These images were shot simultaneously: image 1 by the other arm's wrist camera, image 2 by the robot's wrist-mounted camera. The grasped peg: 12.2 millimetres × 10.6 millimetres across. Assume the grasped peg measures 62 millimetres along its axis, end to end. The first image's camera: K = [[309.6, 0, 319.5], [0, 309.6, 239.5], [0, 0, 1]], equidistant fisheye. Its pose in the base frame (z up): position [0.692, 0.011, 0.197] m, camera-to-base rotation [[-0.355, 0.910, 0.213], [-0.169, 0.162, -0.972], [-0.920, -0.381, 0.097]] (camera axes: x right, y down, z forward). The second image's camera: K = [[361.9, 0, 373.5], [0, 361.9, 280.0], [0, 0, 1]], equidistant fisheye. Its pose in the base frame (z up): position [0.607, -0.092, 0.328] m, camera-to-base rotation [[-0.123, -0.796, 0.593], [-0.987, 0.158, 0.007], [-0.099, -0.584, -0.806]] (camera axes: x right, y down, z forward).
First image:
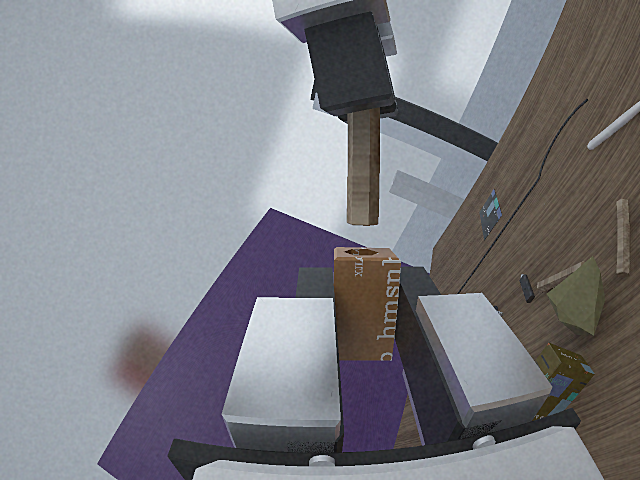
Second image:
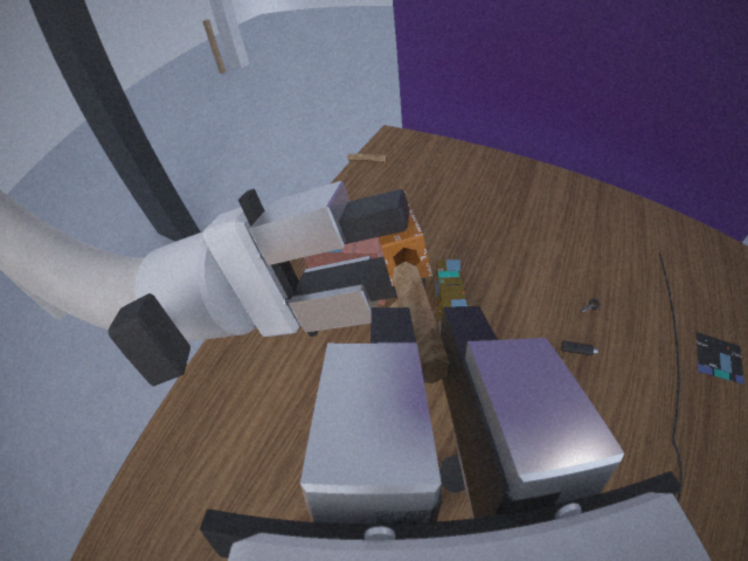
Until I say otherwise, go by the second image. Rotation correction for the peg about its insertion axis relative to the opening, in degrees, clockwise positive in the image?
-14
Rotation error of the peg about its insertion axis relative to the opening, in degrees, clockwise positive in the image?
+14
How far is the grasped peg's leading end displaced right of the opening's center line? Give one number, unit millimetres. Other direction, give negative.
-2.6
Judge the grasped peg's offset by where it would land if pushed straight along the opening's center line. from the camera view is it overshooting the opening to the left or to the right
to the left
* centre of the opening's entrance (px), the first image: [361, 252]
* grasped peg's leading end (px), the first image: [362, 224]
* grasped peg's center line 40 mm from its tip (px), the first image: [363, 118]
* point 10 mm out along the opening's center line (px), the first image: [362, 226]
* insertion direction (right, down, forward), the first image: [-0.01, 0.99, 0.17]
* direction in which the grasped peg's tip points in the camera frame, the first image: [-0.01, 0.99, 0.17]
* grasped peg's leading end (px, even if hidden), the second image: [404, 272]
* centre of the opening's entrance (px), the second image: [406, 259]
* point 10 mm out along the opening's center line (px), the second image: [410, 270]
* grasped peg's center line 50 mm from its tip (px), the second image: [426, 348]
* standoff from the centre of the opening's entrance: 11.2 mm
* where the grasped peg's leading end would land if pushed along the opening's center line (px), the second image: [401, 260]
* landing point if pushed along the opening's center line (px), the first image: [361, 253]
